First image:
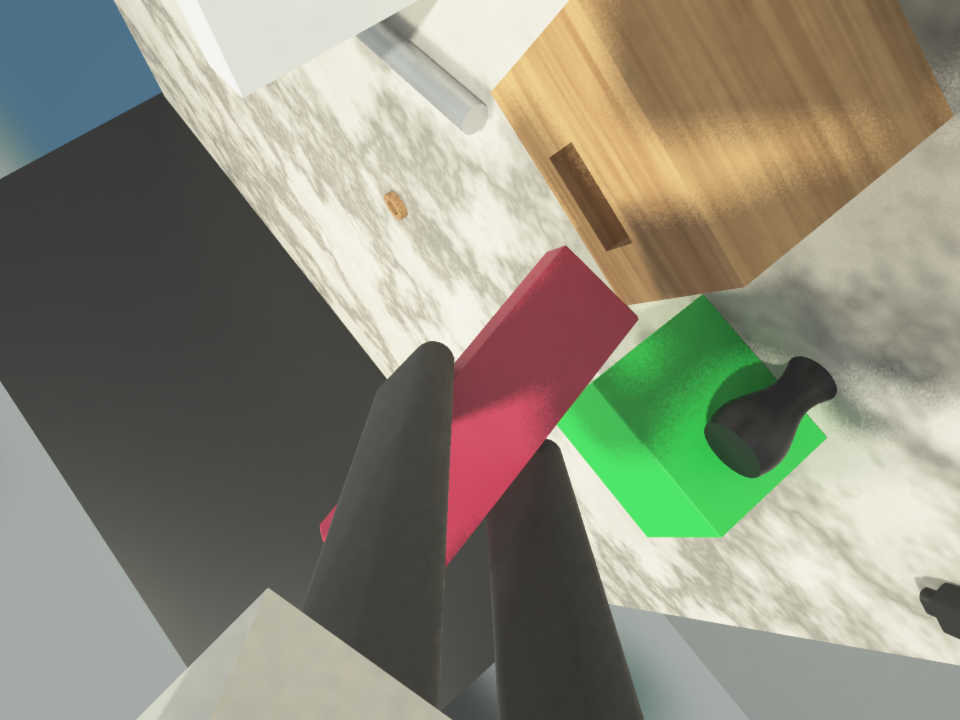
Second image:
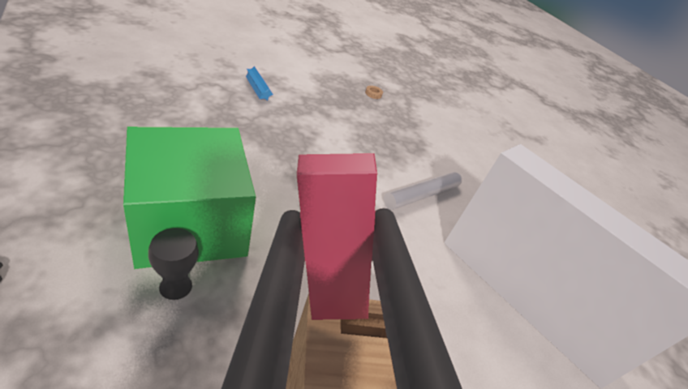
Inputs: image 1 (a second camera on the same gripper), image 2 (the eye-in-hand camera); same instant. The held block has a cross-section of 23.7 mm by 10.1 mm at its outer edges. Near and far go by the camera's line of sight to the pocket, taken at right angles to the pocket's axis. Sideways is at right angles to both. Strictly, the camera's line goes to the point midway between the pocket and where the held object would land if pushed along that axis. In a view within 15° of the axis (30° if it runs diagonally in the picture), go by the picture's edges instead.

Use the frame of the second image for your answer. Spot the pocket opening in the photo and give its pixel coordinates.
[367, 324]
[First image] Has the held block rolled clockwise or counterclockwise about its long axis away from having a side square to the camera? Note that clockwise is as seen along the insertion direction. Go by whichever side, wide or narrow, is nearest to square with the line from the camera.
Clockwise
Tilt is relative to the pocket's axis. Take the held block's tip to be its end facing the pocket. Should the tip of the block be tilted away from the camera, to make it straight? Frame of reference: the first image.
Yes
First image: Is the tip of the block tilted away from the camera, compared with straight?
No
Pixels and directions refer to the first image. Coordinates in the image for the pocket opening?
[589, 199]
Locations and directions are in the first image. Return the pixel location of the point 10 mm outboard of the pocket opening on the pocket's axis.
[556, 222]
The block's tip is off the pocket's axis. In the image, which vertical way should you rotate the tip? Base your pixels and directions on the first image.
Down
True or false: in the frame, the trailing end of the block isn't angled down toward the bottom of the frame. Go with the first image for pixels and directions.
False
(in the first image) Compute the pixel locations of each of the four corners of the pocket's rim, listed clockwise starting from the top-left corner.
[548, 157], [571, 141], [632, 243], [606, 251]
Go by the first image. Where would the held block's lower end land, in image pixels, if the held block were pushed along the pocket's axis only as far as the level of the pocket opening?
[627, 257]
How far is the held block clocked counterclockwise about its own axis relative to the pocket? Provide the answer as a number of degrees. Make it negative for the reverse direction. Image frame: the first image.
0
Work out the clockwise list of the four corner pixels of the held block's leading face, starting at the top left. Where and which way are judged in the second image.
[313, 301], [365, 300], [366, 318], [312, 319]
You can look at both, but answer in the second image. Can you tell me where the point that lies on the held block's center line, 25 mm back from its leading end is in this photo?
[338, 273]
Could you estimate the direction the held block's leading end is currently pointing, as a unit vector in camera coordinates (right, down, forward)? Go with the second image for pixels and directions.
[0.00, 0.75, 0.66]
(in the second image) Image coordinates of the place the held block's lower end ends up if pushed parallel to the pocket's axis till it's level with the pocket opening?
[334, 322]
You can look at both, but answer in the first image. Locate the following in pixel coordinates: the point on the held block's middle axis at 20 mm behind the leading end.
[539, 350]
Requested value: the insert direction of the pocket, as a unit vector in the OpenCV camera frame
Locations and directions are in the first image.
[0.77, -0.58, 0.25]
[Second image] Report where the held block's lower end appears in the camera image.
[339, 309]
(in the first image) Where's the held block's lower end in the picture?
[593, 283]
